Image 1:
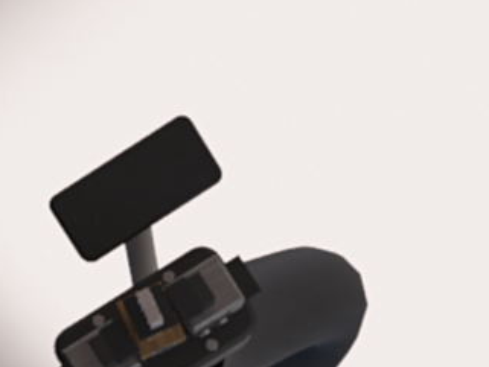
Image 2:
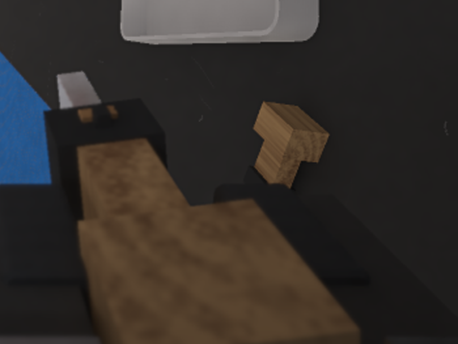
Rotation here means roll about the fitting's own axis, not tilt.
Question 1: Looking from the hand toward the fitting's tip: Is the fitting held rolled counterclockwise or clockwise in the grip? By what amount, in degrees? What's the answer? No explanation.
counterclockwise, 7°
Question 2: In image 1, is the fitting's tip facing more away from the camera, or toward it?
toward
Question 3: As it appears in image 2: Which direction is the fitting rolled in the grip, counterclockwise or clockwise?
counterclockwise
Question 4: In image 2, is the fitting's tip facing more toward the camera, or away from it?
away
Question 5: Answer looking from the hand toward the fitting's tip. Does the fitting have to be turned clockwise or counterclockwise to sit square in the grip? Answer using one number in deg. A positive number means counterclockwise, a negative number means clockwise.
-7
